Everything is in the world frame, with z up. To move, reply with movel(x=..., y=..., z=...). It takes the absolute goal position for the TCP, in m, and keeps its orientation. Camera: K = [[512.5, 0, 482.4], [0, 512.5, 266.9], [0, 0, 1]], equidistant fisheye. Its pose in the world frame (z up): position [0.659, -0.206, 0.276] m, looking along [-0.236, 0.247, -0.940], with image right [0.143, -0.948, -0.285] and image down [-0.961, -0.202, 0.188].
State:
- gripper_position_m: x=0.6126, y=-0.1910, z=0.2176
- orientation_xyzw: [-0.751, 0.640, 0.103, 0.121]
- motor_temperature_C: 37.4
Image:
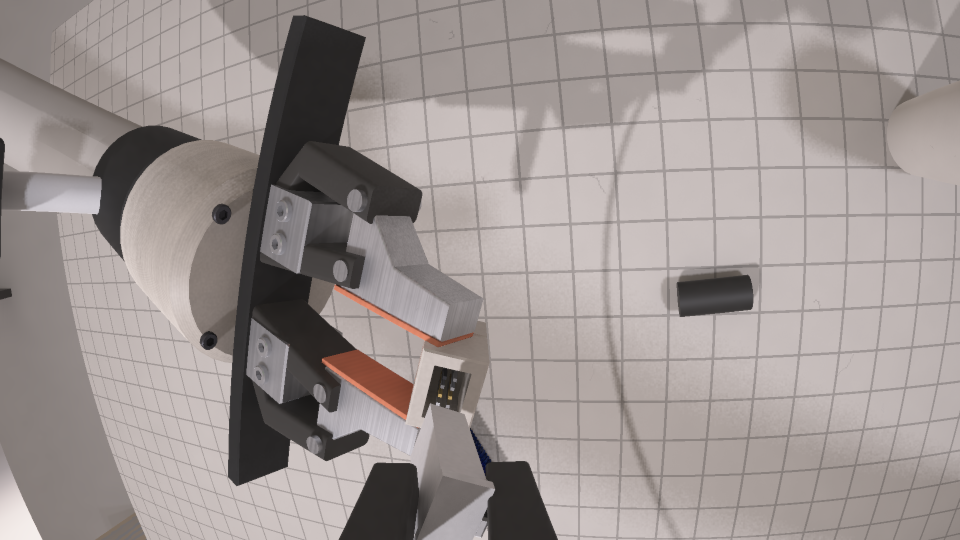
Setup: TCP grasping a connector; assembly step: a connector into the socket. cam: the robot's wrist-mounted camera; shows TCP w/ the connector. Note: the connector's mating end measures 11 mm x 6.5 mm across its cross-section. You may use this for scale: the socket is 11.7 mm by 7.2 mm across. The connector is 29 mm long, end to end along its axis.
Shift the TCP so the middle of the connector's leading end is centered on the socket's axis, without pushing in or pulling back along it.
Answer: movel(x=0.6167, y=-0.1918, z=0.2173)

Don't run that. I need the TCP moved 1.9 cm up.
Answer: movel(x=0.6126, y=-0.1910, z=0.2366)
